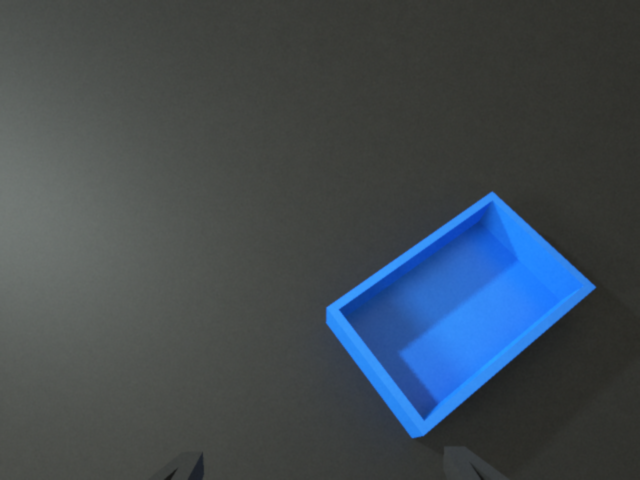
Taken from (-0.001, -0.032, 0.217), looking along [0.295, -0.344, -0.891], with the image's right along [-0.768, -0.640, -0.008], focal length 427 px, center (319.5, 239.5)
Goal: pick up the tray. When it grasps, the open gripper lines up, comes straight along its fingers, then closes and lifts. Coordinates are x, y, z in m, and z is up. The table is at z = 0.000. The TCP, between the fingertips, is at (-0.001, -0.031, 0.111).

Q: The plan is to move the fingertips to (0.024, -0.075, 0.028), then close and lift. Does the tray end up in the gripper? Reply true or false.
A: false
